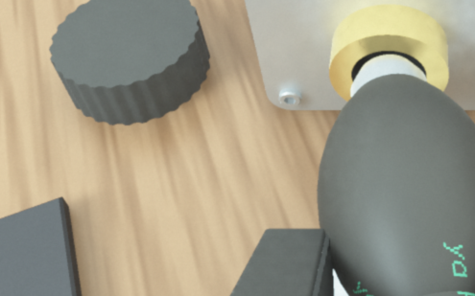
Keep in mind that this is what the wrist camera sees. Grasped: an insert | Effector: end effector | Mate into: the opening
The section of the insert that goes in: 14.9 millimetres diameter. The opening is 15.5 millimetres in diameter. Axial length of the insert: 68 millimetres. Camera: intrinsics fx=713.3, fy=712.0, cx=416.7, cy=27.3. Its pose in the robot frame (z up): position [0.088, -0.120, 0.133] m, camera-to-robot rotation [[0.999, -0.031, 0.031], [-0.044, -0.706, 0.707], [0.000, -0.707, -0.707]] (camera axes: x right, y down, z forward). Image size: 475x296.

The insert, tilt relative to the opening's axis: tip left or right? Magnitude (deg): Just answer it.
10° left
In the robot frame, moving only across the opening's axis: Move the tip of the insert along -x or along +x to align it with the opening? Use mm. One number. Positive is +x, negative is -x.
0.3
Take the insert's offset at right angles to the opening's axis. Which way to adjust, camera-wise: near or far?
Far.
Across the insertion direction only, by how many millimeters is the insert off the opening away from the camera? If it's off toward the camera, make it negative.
-4.4 mm
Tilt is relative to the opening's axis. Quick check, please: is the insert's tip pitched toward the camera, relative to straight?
No
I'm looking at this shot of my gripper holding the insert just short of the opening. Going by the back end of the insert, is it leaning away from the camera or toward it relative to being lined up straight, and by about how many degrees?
Toward the camera, 4°
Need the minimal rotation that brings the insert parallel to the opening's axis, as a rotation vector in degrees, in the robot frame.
[4, 0, -10]
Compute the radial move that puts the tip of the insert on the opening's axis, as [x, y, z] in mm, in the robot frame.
[0.3, 0.0, -4.5]
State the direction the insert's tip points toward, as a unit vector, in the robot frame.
[-0.13, 0.99, -0.06]
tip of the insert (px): [386, 75]
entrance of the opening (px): [388, 76]
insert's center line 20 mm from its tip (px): [402, 154]
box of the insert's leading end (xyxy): [358, 54, 413, 94]
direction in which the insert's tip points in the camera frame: [-0.17, -0.65, 0.74]
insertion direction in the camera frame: [0.00, -0.71, 0.71]
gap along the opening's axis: 3.6 mm
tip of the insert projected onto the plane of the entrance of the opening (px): [386, 61]
